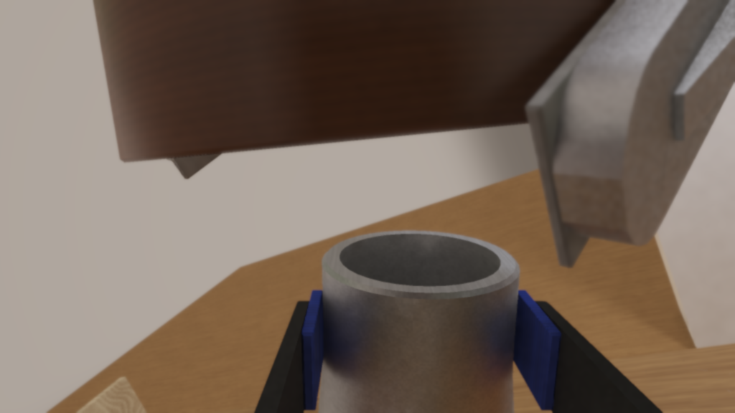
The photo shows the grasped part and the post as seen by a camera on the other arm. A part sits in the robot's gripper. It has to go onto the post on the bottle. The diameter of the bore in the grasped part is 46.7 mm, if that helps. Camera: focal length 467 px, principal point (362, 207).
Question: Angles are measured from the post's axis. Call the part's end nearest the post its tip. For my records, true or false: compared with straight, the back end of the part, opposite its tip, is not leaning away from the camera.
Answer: False
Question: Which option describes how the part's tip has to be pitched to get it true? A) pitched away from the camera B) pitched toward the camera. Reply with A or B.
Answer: A
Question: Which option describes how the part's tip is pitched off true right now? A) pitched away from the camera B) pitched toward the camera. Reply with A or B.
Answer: B
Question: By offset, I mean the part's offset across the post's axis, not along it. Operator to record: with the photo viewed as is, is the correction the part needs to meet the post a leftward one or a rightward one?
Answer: Rightward
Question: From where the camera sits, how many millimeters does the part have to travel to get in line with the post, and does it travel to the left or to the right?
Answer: 6.2 mm, to the right
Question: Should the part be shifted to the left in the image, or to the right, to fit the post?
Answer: It should be shifted to the right.
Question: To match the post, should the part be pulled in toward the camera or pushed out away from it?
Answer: Pushed out
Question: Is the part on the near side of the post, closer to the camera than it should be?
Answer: Yes
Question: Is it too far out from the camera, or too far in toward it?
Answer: Too far in toward the camera, 52.5 mm.
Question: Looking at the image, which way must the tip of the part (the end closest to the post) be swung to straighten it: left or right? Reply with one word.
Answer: left
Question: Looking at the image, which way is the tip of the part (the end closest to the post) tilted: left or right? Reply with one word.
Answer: right
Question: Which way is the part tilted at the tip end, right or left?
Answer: Right
